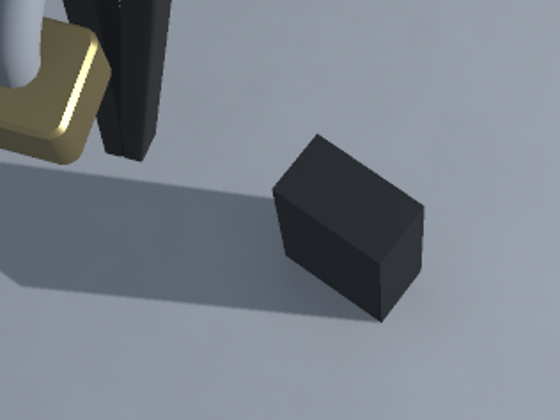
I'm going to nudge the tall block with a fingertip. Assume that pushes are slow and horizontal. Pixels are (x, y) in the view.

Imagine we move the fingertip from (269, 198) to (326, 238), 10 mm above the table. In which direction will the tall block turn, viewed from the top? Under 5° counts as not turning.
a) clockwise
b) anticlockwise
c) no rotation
c
